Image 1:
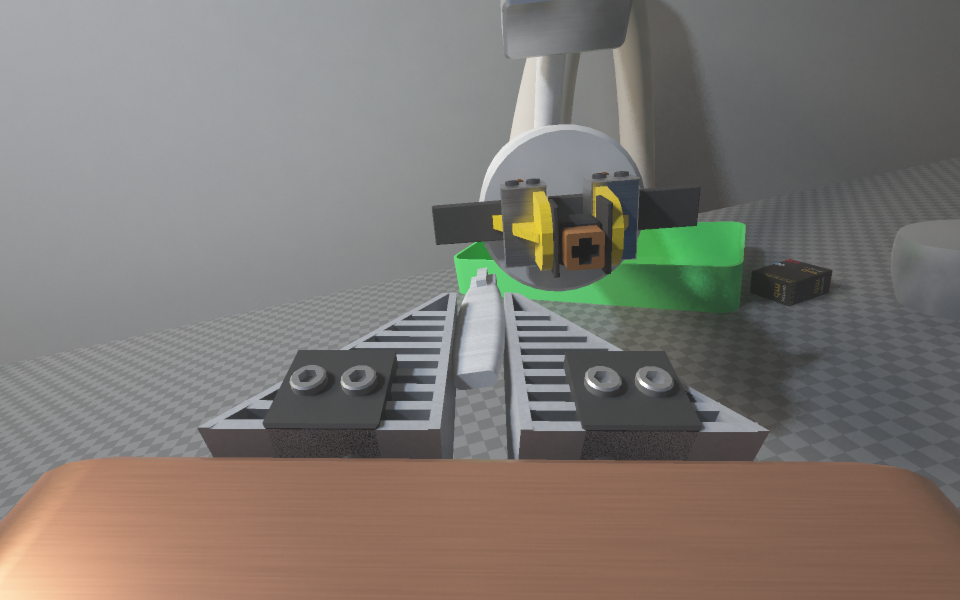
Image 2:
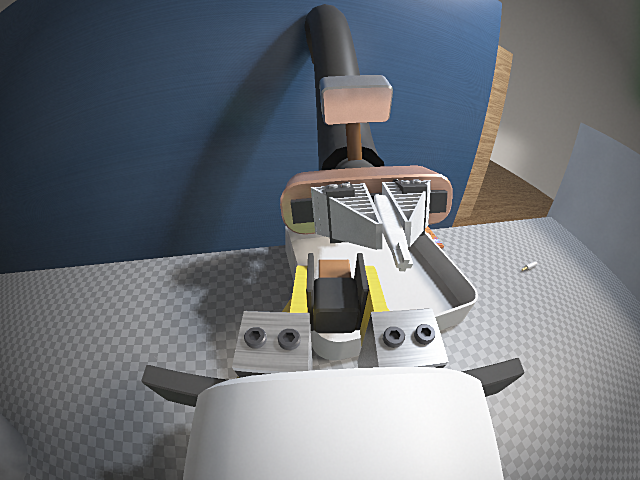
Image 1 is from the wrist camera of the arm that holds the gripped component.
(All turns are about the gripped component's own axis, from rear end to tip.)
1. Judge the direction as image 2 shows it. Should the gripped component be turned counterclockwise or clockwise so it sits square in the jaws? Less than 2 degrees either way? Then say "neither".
Counterclockwise
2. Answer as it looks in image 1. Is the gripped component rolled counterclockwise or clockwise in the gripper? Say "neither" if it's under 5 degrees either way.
Counterclockwise
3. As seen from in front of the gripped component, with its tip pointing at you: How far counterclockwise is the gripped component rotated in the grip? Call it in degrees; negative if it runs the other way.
-10
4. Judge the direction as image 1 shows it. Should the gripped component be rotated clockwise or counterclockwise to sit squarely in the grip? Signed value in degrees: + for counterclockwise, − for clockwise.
-10
